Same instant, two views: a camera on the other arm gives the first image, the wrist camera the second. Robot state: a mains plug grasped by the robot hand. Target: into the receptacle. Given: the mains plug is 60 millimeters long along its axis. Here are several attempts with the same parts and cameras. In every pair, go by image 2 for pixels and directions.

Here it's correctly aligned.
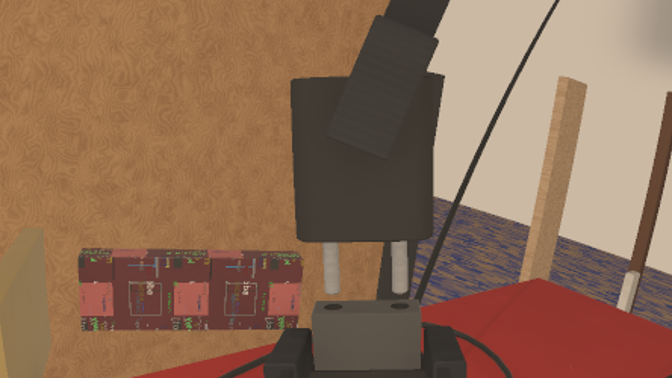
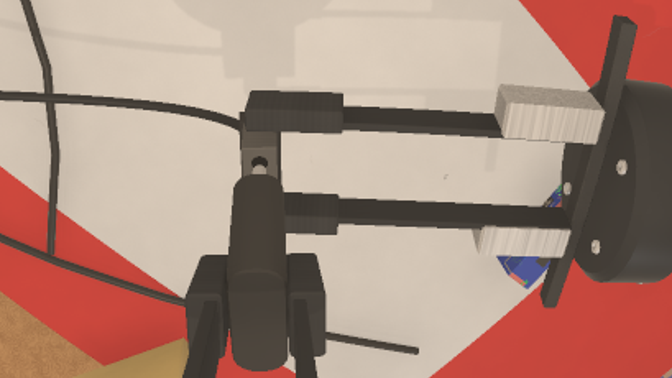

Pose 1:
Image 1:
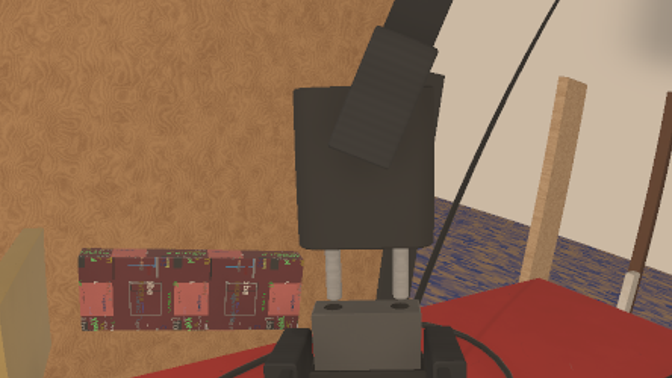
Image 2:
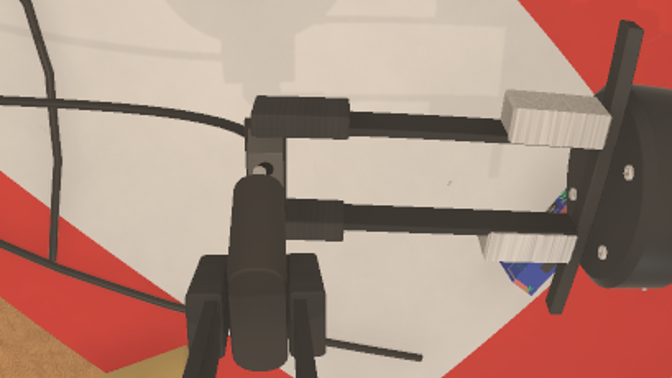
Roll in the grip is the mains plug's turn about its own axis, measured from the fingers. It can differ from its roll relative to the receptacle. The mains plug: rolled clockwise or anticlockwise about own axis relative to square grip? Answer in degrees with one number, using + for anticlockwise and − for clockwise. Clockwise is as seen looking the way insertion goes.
0

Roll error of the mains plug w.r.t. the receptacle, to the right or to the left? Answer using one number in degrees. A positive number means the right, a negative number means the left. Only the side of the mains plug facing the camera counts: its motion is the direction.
0

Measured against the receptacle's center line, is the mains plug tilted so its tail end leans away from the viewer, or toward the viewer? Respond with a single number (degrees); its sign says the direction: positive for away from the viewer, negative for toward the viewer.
0

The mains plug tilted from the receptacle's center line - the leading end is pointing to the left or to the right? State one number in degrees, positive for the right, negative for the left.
0

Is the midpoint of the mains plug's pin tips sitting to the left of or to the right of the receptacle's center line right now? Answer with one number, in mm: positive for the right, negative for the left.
-1.9

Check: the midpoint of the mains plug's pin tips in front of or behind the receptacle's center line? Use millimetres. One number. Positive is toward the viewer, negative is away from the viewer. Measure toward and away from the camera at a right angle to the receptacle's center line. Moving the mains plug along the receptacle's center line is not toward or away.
0.3

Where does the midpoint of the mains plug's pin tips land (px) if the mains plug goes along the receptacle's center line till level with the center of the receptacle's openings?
(260, 193)

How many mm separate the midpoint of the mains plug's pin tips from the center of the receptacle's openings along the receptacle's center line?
1.8 mm

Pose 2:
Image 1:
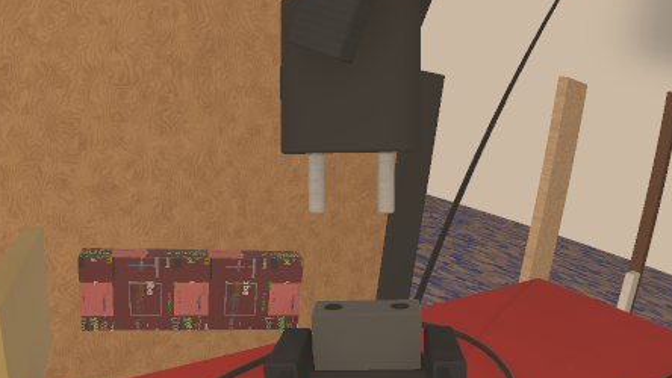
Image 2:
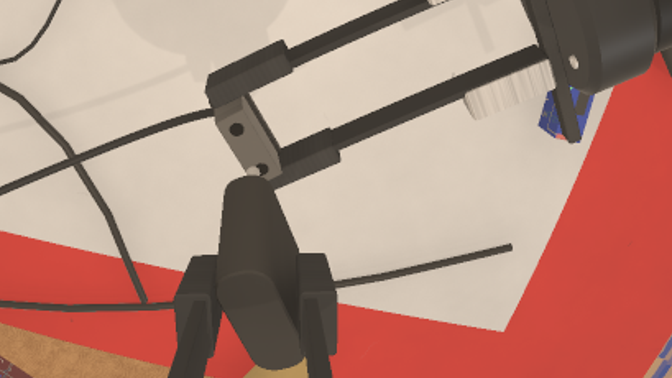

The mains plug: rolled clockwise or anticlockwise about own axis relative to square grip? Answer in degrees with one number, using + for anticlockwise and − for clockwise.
18

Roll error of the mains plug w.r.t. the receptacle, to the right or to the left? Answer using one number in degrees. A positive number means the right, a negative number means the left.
8

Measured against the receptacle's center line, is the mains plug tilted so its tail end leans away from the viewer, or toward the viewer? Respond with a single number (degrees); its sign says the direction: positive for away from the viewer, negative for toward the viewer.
2

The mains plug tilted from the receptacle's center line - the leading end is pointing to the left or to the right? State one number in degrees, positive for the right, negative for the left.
6

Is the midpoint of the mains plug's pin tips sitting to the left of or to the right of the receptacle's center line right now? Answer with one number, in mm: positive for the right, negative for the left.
2.4

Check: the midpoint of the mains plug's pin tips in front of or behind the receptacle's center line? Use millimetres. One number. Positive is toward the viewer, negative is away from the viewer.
-2.9

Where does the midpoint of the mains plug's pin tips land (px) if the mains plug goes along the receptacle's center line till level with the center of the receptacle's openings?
(256, 155)

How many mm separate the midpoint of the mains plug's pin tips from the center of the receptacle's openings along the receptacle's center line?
27.4 mm

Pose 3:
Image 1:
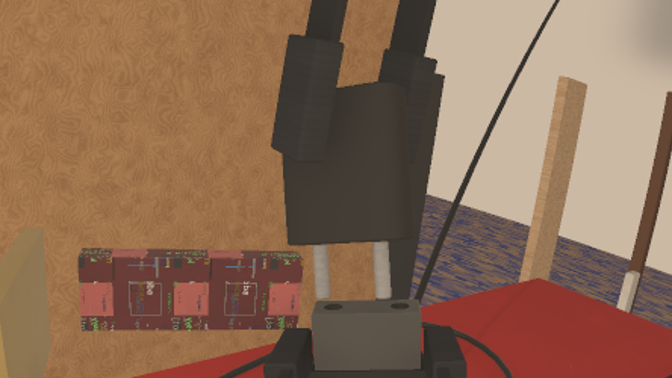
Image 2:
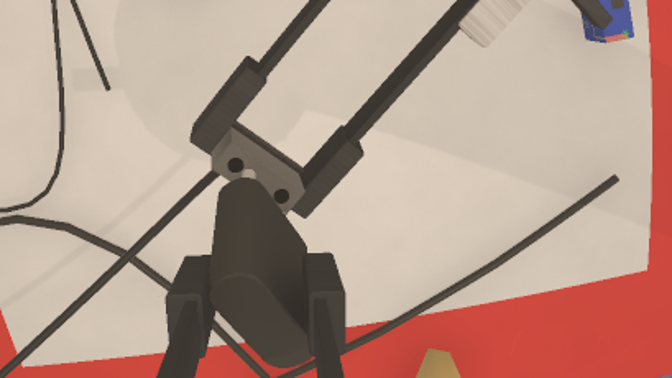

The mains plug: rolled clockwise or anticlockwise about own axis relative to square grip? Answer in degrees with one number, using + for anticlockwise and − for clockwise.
30

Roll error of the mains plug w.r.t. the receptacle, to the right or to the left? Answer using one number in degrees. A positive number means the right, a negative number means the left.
21

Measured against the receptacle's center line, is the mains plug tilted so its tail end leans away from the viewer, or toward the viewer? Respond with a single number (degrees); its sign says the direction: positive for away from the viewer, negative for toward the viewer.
10

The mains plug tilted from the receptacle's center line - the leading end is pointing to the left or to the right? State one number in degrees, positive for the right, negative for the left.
7

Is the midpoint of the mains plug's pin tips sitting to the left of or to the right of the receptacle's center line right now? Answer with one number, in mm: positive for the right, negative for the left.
0.9

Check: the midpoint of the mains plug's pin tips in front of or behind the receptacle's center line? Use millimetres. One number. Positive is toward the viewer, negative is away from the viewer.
-4.5

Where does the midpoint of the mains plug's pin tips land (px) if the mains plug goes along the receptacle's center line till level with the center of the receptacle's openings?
(263, 192)

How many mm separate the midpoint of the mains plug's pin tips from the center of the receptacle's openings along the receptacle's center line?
1.6 mm
